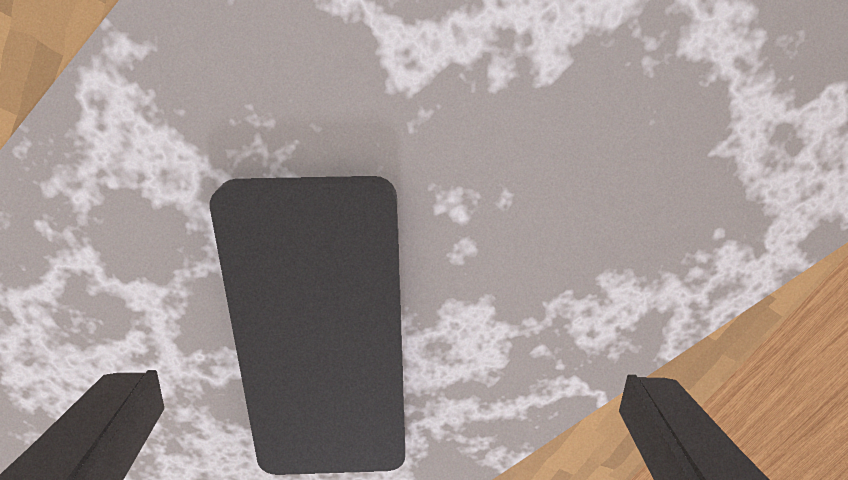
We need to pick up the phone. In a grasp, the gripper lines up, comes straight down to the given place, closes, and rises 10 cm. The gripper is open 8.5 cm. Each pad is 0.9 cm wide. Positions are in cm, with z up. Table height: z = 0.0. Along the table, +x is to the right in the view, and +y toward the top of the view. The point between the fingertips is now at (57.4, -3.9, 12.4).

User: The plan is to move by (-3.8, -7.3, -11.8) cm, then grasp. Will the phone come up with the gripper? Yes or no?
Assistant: Yes

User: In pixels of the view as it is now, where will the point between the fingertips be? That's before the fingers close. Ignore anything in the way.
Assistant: (316, 345)

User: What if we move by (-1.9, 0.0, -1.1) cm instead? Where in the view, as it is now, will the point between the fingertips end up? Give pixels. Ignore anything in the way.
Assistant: (304, 356)

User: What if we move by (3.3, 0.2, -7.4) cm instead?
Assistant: (506, 225)

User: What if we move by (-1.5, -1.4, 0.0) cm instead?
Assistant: (322, 448)

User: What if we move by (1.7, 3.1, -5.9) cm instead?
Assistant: (463, 142)

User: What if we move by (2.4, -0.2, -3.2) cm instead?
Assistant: (497, 306)

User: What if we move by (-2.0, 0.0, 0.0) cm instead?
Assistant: (287, 392)
